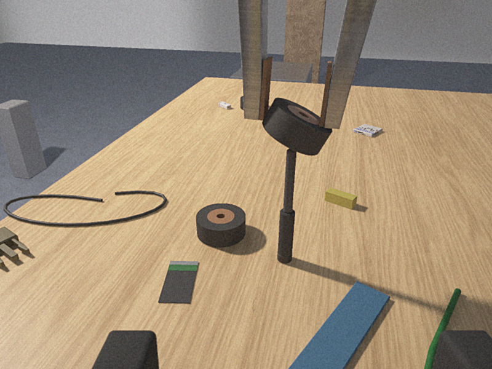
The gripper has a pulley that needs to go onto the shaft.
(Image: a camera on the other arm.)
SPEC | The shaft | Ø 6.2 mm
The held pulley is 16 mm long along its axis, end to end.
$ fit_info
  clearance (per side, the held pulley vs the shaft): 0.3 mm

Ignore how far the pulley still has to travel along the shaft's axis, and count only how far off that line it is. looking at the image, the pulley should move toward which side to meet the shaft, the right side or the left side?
the right side

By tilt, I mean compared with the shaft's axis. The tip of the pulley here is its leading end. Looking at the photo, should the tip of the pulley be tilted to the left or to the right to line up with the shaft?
To the right.

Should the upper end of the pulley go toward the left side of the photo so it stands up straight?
Yes
